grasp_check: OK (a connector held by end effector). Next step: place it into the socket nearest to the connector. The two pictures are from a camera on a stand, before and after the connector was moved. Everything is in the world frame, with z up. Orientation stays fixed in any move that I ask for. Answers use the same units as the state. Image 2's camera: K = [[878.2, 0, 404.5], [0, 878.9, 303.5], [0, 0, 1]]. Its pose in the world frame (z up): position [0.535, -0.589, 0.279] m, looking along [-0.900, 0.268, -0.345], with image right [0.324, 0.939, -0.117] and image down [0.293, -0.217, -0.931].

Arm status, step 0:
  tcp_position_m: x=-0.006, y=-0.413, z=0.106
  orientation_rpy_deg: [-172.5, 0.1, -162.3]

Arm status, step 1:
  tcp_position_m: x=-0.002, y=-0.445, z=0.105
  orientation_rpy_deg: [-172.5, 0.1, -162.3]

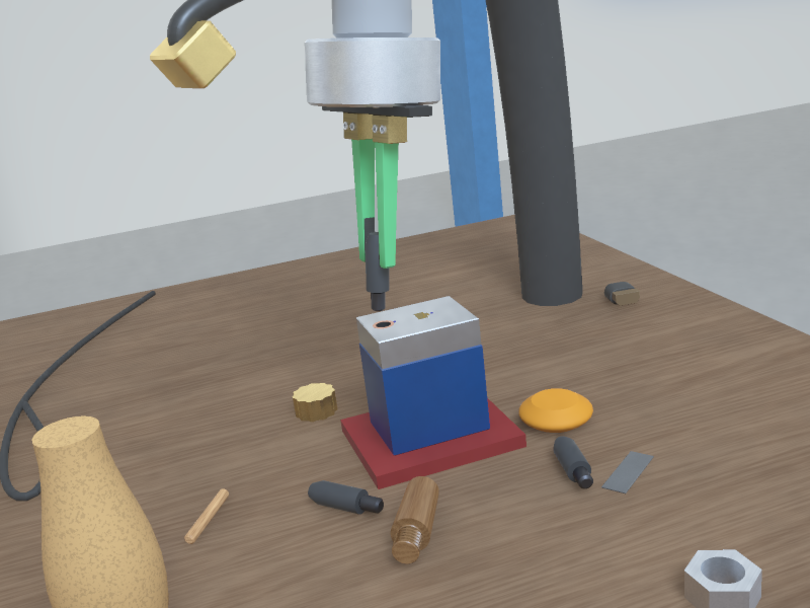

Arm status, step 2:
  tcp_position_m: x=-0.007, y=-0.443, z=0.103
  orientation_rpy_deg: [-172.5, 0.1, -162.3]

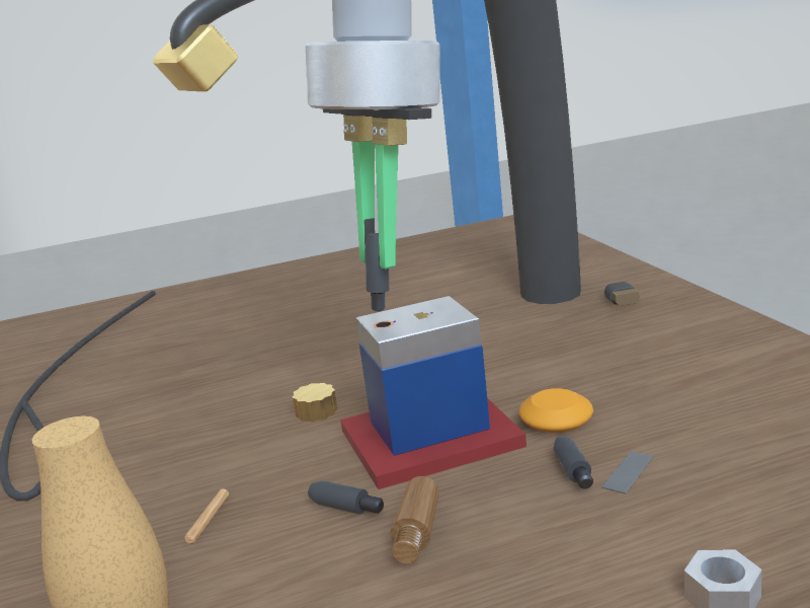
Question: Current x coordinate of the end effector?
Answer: -0.007
